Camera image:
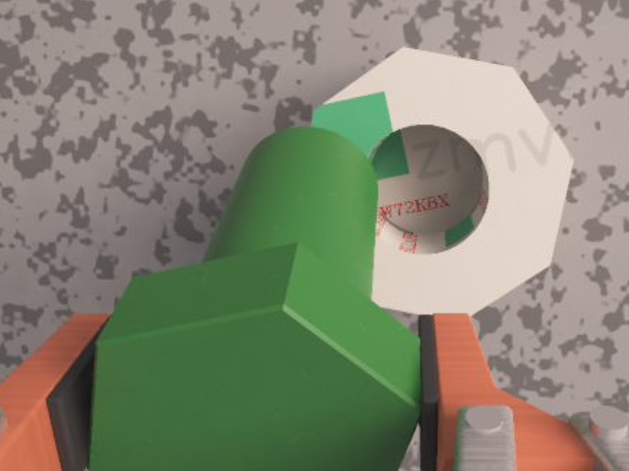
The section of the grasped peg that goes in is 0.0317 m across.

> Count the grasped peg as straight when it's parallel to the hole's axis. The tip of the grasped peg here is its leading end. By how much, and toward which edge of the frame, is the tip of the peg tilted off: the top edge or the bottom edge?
22° toward the top edge
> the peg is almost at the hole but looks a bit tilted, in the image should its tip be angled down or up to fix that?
its tip should be angled down.
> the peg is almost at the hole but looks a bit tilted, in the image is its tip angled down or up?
its tip is angled up.
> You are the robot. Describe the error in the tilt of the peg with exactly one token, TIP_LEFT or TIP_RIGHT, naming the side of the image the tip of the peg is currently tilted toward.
TIP_LEFT
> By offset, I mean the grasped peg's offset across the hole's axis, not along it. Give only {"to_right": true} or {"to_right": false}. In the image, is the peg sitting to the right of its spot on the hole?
{"to_right": false}
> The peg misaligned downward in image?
No
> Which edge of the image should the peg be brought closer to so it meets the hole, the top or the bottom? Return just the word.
bottom
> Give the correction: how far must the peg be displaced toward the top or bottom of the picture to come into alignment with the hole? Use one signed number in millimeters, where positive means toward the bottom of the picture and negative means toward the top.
+2 mm
